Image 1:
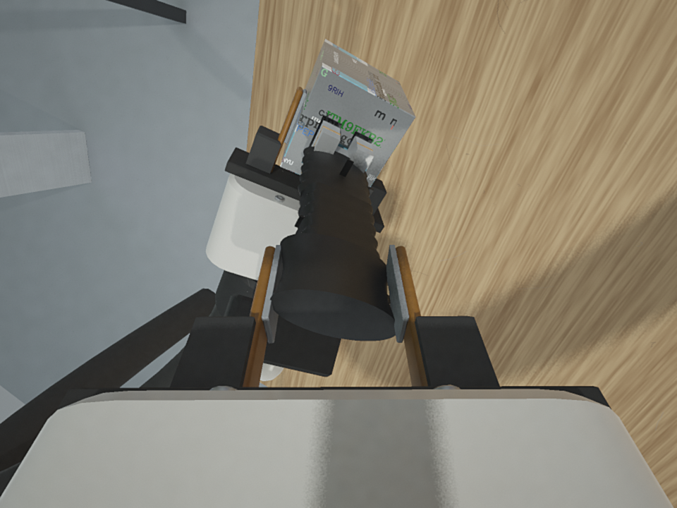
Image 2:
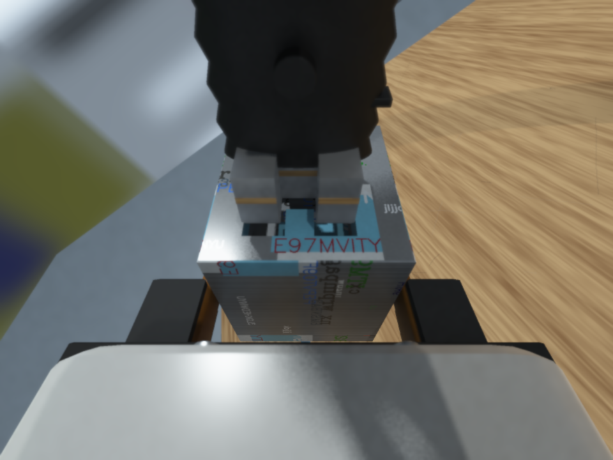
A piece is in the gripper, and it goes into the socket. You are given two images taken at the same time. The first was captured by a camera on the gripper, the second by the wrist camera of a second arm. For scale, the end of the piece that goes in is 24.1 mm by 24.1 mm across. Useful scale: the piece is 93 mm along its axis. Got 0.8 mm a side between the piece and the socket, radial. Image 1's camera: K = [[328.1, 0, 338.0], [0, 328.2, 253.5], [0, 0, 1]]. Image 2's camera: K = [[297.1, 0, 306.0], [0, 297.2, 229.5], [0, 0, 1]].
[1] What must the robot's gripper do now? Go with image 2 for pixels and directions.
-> It's lined up and straight, so push it straight in.

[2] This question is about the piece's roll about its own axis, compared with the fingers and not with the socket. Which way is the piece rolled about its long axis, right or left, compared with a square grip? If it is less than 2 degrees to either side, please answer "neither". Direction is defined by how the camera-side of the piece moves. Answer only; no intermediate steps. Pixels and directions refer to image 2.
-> left
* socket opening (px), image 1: [336, 151]
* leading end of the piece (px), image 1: [336, 153]
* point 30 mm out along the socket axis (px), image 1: [336, 184]
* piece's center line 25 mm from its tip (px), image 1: [336, 181]
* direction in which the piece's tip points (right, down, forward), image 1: [-0.01, -0.68, 0.73]
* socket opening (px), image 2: [300, 194]
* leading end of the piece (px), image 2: [299, 186]
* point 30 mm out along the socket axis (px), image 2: [297, 68]
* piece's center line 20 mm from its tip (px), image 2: [297, 108]
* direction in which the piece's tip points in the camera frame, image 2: [0.00, 0.61, 0.79]
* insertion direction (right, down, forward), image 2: [0.00, 0.61, 0.79]
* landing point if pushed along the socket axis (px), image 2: [299, 194]
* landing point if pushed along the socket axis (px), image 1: [336, 151]

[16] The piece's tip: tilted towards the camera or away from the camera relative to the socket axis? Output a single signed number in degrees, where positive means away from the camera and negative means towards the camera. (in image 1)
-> 0
